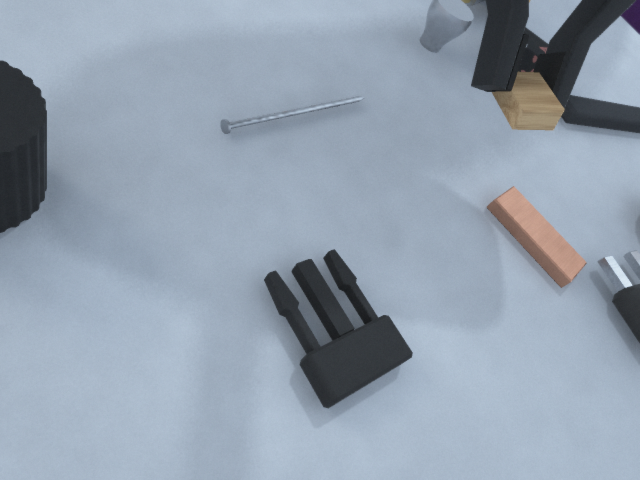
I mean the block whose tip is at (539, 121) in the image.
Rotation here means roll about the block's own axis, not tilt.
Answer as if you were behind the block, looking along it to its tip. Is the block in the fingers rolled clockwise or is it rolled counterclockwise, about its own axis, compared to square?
Clockwise

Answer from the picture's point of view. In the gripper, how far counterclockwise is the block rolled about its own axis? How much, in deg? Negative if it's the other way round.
+17.6

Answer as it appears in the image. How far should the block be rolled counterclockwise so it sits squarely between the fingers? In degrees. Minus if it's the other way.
-17.6

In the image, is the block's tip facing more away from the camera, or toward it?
Toward

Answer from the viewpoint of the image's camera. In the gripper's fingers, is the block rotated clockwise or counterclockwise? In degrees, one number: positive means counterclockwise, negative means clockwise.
+17.6
